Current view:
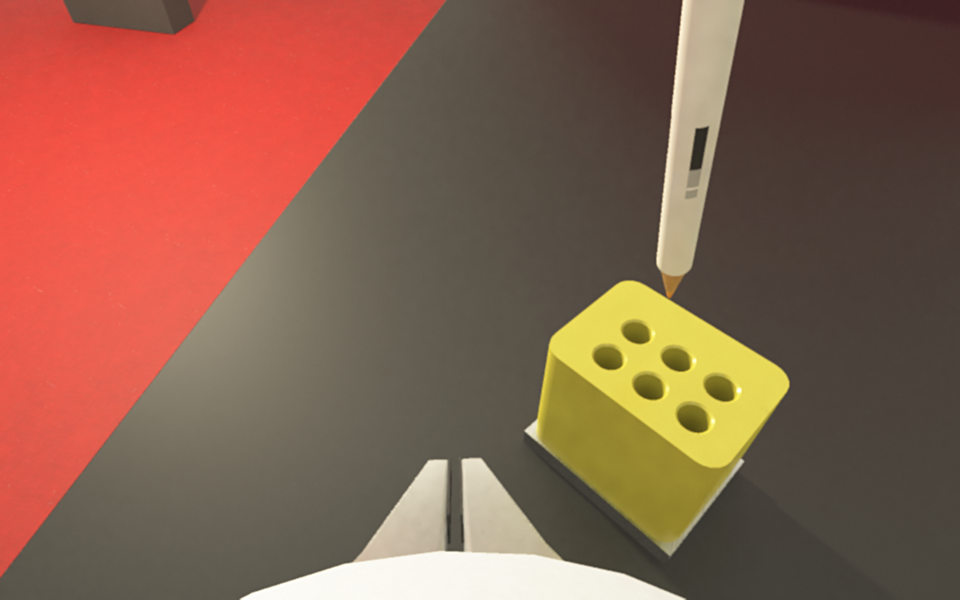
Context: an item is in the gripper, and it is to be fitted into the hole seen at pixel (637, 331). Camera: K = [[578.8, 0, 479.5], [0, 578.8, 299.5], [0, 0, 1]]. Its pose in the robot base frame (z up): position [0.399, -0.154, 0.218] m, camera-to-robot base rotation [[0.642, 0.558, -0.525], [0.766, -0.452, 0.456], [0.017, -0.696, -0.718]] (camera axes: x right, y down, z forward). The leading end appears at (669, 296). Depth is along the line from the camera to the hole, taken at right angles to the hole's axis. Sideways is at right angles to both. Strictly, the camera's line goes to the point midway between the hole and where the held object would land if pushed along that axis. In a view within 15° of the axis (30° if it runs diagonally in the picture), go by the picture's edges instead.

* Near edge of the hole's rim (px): (633, 341)
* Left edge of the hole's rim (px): (623, 326)
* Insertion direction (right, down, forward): [-0.02, 0.70, 0.72]
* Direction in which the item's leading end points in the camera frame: [0.20, 0.49, 0.85]
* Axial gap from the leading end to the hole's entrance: 18.4 mm
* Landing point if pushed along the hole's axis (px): (656, 333)

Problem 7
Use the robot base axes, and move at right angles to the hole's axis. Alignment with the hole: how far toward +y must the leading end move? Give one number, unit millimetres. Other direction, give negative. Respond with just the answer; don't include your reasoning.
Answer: -4.6

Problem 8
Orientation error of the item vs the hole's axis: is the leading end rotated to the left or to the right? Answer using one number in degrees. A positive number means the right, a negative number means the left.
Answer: 6

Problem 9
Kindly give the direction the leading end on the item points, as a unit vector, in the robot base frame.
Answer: [-0.04, 0.32, -0.95]

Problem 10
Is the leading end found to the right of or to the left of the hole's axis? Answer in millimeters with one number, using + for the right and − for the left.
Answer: 6.1

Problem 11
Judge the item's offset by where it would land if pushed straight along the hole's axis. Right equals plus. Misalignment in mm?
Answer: 6.1 mm

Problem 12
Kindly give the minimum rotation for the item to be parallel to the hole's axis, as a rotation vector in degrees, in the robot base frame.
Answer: [-19, -2, 0]

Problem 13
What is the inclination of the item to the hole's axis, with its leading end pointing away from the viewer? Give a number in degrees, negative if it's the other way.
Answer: 18

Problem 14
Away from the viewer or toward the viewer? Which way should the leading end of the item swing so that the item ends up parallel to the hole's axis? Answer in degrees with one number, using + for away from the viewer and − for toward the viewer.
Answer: -18
